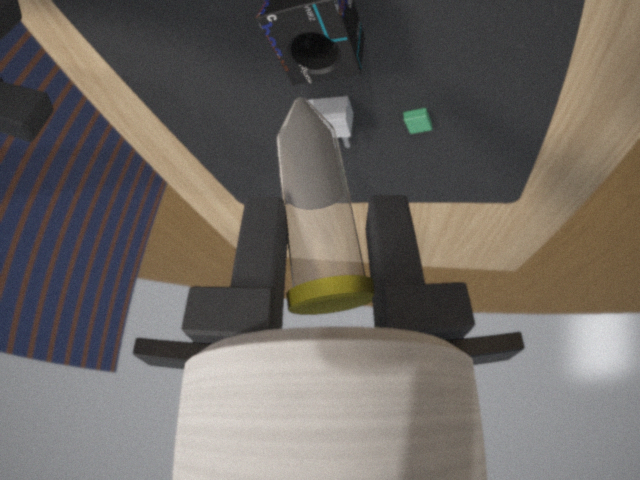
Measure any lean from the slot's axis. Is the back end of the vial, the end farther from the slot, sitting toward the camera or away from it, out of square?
Toward the camera
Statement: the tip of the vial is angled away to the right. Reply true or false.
false
